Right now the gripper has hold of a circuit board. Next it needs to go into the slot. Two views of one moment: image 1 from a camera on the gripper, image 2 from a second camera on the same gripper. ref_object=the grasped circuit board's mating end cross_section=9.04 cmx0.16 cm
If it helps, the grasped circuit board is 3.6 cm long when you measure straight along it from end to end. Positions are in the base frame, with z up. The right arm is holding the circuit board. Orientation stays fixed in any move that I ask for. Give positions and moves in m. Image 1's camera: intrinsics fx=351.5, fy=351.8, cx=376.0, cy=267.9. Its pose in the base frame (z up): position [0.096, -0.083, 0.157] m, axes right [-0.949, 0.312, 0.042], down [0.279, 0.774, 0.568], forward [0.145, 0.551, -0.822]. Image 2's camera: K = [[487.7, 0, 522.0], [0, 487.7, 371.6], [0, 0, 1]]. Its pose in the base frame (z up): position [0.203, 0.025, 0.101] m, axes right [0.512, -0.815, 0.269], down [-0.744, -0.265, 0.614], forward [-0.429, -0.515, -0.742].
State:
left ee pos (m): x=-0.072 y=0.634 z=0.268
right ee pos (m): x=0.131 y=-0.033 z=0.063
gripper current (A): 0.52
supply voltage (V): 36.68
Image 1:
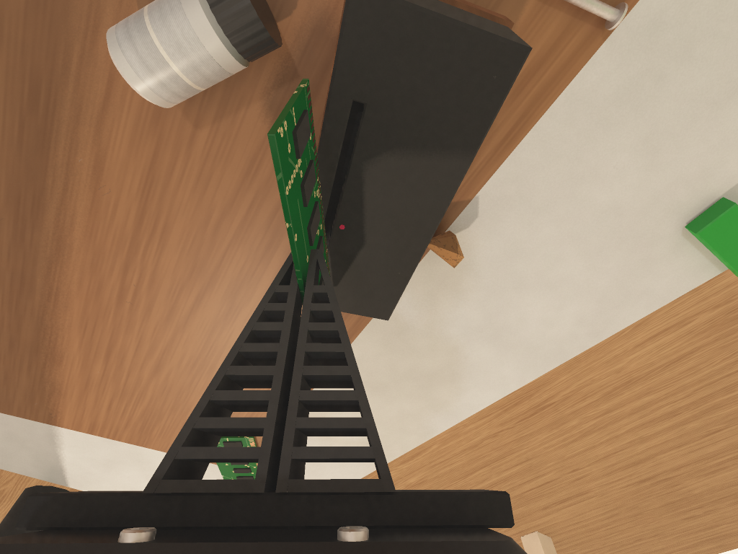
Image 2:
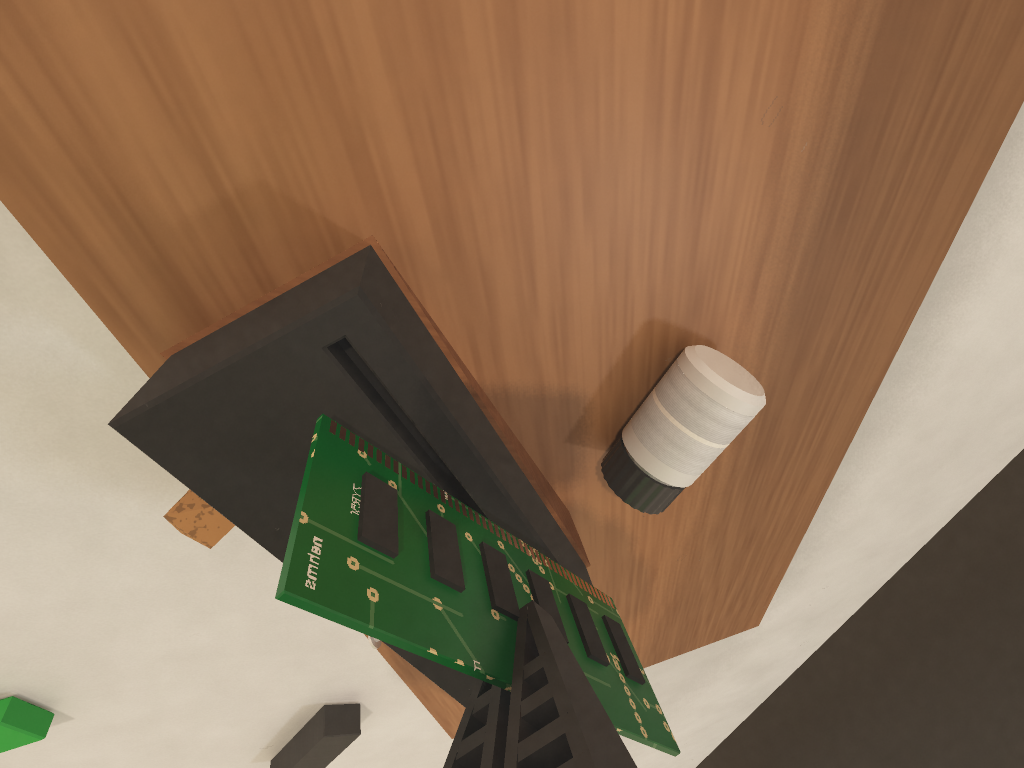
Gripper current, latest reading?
0.52 A
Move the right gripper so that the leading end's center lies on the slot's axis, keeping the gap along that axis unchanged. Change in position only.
x=0.000 y=0.007 z=-0.001
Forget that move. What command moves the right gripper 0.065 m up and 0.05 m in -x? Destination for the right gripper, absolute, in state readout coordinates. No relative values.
x=0.081 y=-0.033 z=0.128
